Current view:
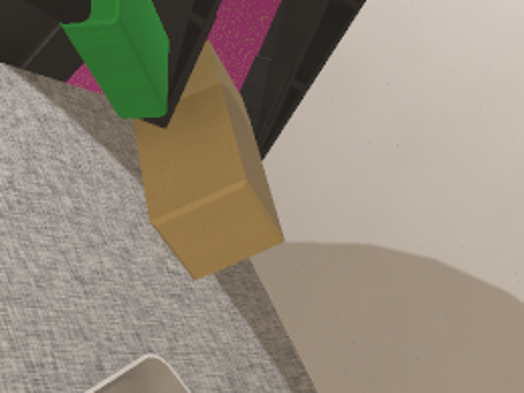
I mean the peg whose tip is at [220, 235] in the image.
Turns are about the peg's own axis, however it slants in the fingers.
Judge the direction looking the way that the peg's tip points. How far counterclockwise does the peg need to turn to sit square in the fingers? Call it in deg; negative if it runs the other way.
-19
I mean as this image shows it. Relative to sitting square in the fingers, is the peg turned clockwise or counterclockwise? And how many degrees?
Clockwise, 19 degrees
